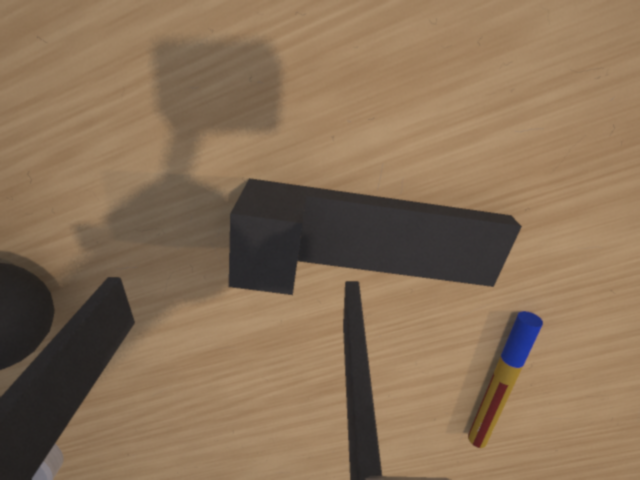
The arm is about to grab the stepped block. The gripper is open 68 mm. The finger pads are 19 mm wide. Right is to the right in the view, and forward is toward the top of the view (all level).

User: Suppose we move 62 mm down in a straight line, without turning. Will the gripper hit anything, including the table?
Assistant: No.
